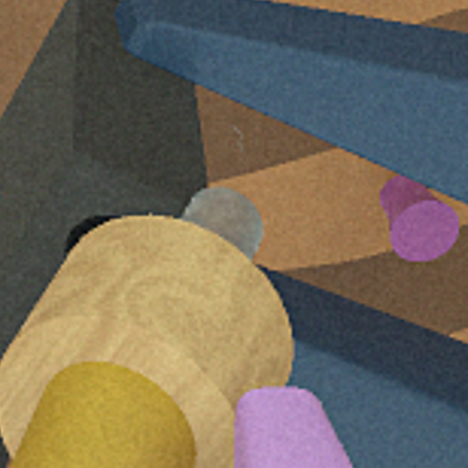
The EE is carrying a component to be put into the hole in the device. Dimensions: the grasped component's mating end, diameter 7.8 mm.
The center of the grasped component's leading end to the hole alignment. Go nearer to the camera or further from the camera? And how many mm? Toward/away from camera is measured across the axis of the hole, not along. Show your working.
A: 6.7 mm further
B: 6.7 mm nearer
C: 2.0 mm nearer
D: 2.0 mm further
Leading end at (225, 220), hole at (104, 251)
Gap along the axis ≈ 6.5 mm
Pushed straight in, it lands at (220, 186)
Its miss has a component of 58.0 px nearer to the camera
Scale that way ≈ 8.69 px/mm
Offset = 58.0 / 8.69 = 6.7 mm
So: A
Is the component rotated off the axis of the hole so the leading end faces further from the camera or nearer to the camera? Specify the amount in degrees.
2° nearer
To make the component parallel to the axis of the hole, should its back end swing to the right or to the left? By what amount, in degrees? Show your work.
Leading end at (225, 220)
30 mm back along its center line: (122, 423)
If it were straight, that would be at (255, 421)
The difference has a component of 133.4 px to the left
At about 12.46 px/mm, that's 133.4 / 12.46 = 10.7 mm
Its back end leans asin(10.7 / 30) = 21° that way, so its leading end points to the right
So: 21° right
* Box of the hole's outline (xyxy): [64, 215, 143, 286]
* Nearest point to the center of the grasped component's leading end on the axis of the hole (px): (104, 287)
